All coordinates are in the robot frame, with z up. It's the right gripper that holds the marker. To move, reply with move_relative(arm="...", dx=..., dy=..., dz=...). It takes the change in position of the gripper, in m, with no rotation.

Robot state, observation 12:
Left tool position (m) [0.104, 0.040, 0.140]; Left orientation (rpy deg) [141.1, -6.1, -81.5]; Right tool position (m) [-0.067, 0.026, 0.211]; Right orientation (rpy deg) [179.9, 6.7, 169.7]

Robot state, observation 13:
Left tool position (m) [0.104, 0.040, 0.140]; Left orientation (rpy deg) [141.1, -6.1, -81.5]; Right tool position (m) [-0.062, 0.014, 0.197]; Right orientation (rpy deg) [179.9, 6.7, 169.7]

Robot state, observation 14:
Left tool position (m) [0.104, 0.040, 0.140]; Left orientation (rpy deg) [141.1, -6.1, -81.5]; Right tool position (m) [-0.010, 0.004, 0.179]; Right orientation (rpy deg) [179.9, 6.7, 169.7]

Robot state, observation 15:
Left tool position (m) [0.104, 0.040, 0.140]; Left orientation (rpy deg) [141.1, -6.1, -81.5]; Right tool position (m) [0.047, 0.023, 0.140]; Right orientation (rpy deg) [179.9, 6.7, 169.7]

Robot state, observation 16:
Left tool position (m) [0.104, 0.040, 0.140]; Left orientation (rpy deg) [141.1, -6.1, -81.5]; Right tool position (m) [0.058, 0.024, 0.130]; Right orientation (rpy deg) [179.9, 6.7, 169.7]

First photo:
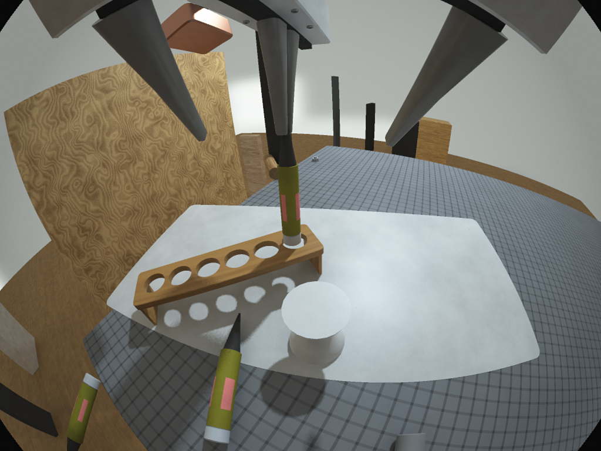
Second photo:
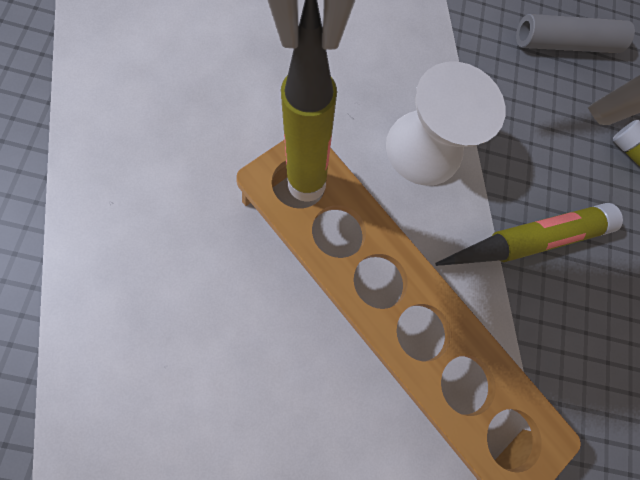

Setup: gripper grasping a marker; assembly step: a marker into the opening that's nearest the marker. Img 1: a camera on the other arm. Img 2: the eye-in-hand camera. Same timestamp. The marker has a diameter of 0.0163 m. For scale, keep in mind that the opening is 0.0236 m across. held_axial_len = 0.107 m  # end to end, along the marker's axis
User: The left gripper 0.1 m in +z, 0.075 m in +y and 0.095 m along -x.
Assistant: move_relative(arm="left", dx=-0.095, dy=0.075, dz=0.100)

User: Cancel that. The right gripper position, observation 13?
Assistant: [-0.062, 0.014, 0.197]

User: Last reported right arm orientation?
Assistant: [179.9, 6.7, 169.7]
